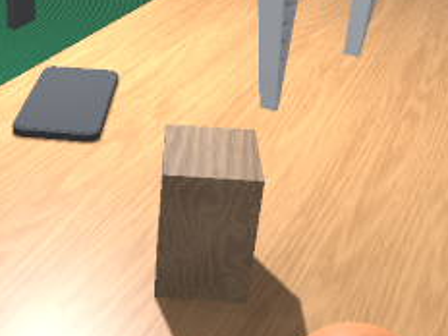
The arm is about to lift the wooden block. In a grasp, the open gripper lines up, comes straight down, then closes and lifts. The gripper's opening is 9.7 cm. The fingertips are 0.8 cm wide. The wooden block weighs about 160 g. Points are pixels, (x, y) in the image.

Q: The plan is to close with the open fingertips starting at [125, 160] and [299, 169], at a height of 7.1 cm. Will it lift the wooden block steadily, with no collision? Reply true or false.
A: true
